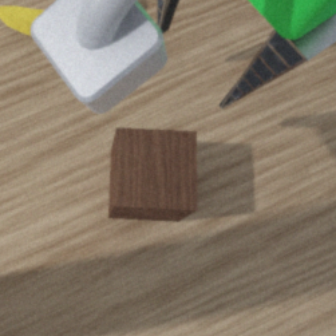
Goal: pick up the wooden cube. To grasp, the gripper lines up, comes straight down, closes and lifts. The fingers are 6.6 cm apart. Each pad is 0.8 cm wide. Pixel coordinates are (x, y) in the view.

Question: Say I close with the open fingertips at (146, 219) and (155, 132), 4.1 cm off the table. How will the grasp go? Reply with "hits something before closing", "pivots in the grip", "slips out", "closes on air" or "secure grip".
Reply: secure grip
